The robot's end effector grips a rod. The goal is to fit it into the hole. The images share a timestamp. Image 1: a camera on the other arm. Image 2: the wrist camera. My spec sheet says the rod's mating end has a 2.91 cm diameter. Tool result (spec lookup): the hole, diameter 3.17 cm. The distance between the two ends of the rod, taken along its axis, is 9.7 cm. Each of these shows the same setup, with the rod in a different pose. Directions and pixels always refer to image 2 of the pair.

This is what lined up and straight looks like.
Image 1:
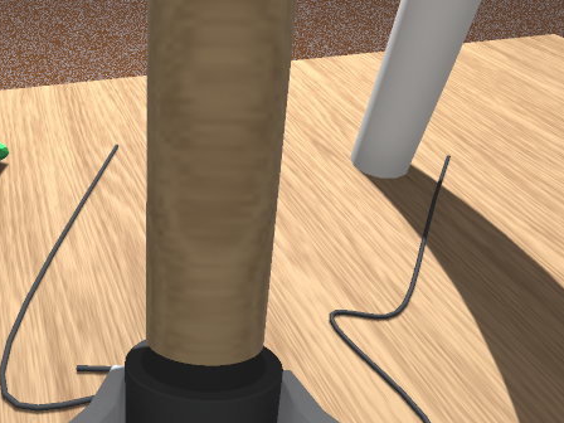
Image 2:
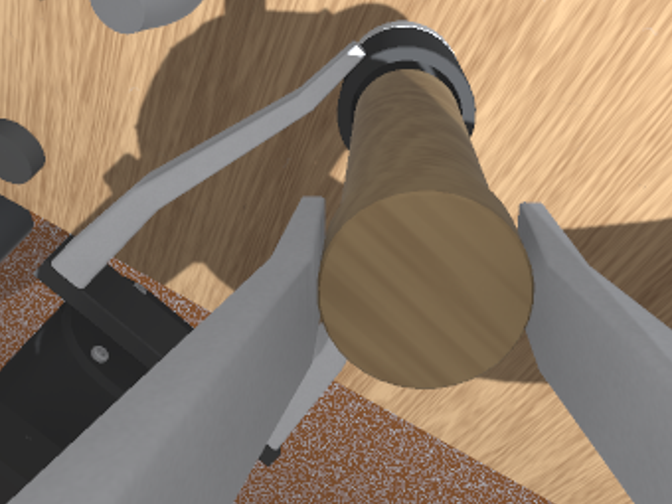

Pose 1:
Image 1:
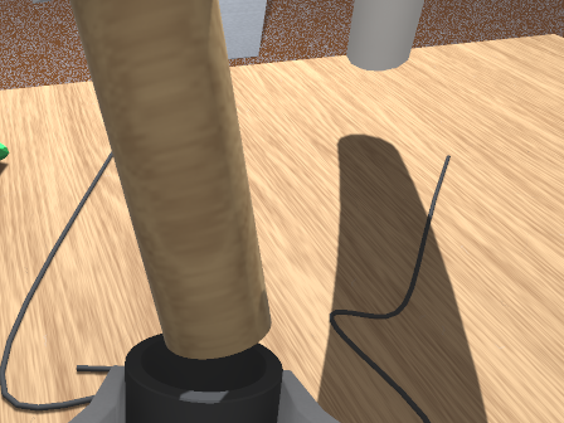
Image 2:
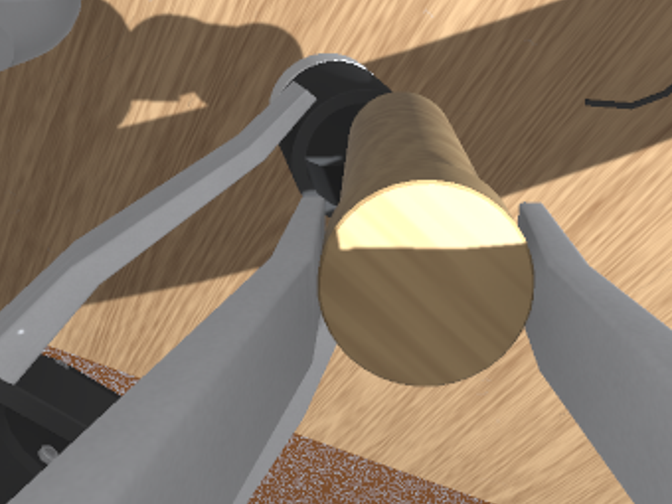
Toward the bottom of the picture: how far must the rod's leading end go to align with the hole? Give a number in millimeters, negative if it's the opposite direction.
4.7
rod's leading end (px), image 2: (400, 143)
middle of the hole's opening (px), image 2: (361, 157)
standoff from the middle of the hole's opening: 4.3 mm

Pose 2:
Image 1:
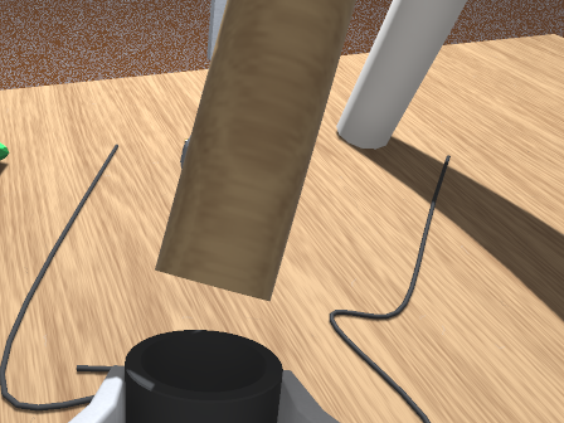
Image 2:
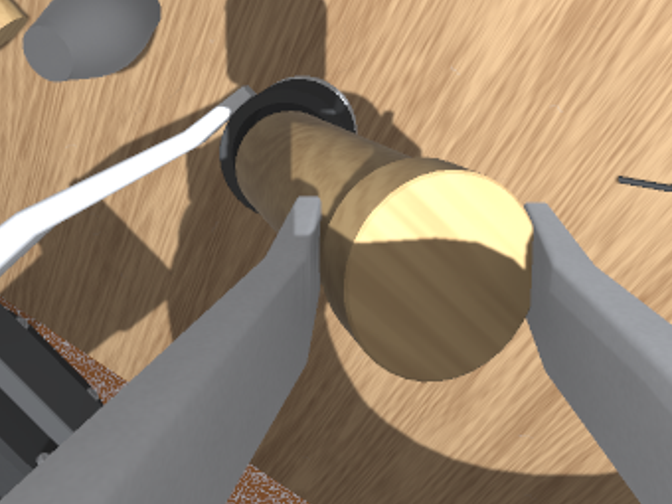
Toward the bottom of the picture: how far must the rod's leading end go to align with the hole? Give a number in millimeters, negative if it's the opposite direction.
1.1
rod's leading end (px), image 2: (289, 164)
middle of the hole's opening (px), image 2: (285, 155)
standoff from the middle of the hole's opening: 18.7 mm

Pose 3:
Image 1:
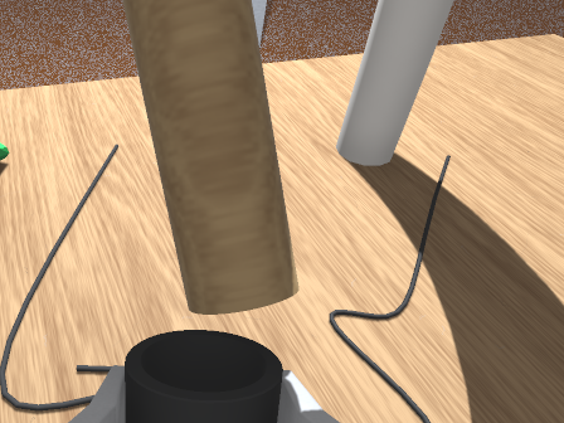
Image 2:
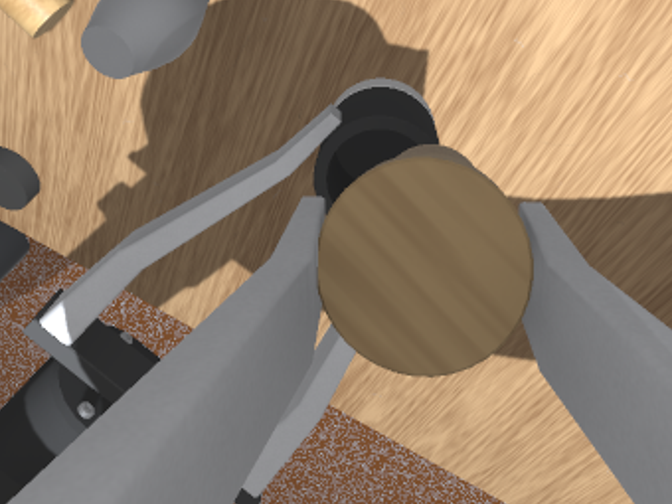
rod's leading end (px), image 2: (431, 196)
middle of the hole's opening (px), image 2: (379, 180)
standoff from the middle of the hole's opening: 13.3 mm
